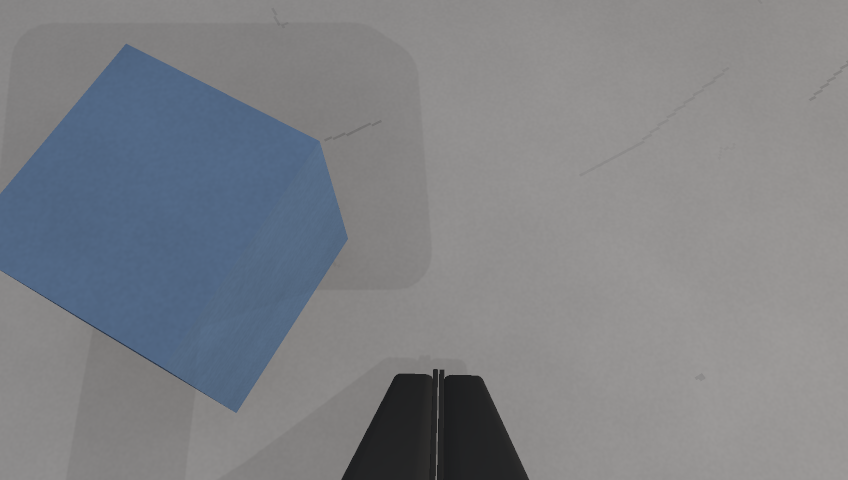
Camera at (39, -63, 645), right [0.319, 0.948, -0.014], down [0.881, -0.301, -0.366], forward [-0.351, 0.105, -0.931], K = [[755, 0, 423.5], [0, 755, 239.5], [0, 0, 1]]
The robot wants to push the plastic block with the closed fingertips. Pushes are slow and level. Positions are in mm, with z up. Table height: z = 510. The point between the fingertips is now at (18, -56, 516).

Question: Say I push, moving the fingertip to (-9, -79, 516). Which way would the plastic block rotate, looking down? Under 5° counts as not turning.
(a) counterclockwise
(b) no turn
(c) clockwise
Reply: b

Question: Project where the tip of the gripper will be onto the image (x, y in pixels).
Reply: (263, 297)

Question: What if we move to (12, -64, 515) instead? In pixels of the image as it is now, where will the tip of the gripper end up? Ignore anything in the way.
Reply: (384, 383)
